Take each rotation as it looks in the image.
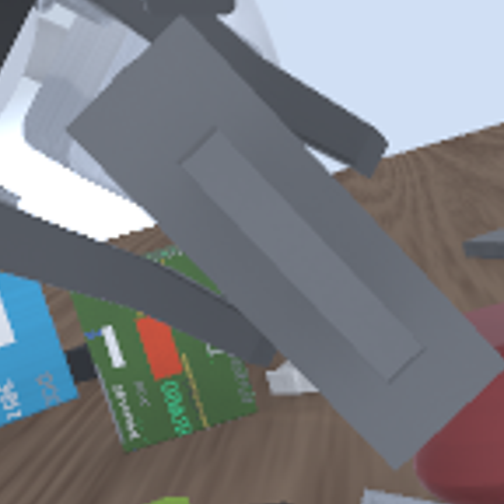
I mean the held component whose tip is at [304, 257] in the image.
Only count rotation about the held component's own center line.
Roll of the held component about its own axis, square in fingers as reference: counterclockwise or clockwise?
clockwise
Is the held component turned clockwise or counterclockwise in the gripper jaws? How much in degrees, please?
clockwise, 18°
